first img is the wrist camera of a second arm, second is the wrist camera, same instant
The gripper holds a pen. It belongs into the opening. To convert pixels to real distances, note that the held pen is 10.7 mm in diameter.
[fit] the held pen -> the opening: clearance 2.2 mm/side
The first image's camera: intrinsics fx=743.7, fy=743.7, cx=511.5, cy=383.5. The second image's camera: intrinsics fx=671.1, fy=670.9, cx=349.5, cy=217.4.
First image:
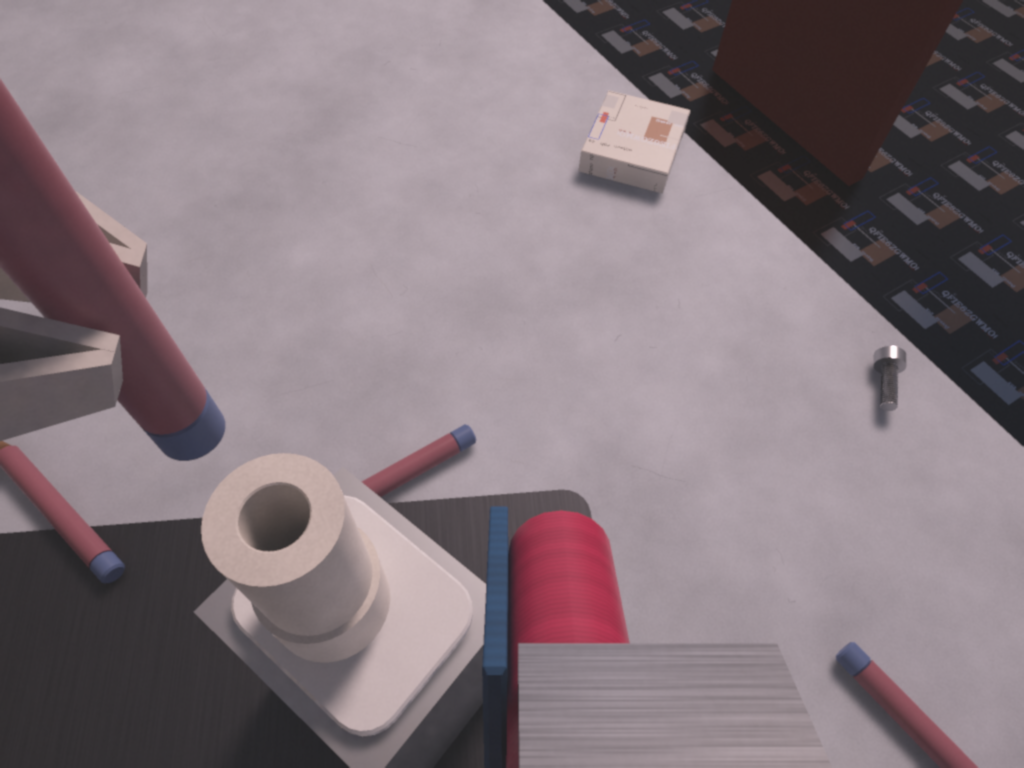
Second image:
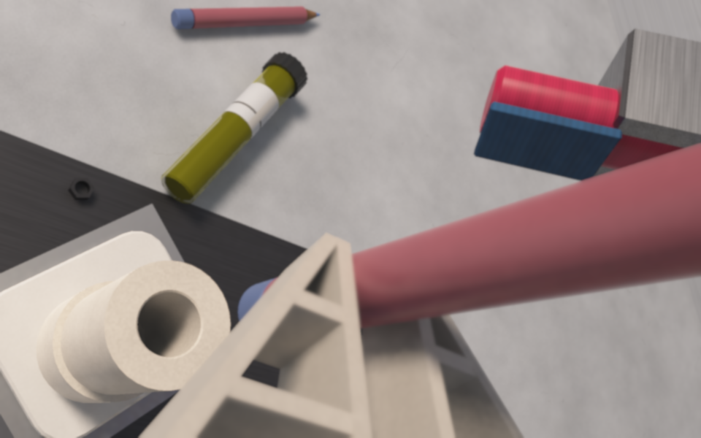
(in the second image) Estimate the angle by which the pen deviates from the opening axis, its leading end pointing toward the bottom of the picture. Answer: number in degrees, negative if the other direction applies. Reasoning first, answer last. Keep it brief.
Leading end at (263, 313)
50 mm back along its center line: (446, 270)
If it were straight, that would be at (450, 265)
The difference has a component of 3.8 px toward the bottom of the picture
At about 8.23 px/mm, that's 3.8 / 8.23 = 0.5 mm
Its rear end leans asin(0.5 / 50) = 1° that way, so its leading end points toward the top of the picture
Answer: -1
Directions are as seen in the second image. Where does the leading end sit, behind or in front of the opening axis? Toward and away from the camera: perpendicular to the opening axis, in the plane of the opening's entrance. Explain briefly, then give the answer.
The second image: leading end at (263, 313), opening at (170, 324)
The first image: leading end at (193, 434), opening at (273, 516)
Let g be the gap along the axis, d the offset away from the second image's camera, and s the offset downward in the second image
s ≈ 2.9 mm
In the second image it looks 16.0 mm out along the axis: 0.35 g + 0.94 d - 0.02 s = 16.0
In the first image it looks 18.3 mm out along the axis: 0.44 g - 0.89 d + 0.05 s = 18.3
Solving: g = 43.2 mm, d = 1.0 mm
Answer: behind
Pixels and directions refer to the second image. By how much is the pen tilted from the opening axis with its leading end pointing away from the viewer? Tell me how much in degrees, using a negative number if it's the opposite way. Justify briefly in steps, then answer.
Leading end at (263, 313)
50 mm back along its center line: (446, 270)
If it were straight, that would be at (450, 265)
The difference has a component of 5.0 px toward the viewer
At about 5.92 px/mm, that's 5.0 / 5.92 = 0.8 mm
Its rear end leans asin(0.8 / 50) = 1° that way, so its leading end points away from the viewer
Answer: +1
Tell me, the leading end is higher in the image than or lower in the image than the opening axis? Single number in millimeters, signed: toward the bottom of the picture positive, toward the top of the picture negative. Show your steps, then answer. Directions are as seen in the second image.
Leading end at (263, 313), opening at (170, 324)
Gap along the axis ≈ 43.0 mm
Pushed straight in, it lands at (178, 334)
Its miss has a component of 12.5 px toward the bottom of the picture
Scale that way ≈ 4.32 px/mm
Offset = 12.5 / 4.32 = 2.9 mm
Answer: +2.9
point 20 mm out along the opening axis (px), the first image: (247, 478)
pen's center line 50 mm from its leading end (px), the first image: (23, 210)
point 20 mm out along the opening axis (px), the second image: (204, 313)
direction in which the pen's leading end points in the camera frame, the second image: [-0.55, 0.22, 0.80]
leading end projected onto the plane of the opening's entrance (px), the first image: (263, 528)
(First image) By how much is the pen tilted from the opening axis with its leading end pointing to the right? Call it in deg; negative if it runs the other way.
+1
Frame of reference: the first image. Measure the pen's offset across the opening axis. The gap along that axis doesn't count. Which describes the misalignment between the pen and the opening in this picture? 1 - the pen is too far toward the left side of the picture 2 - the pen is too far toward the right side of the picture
1
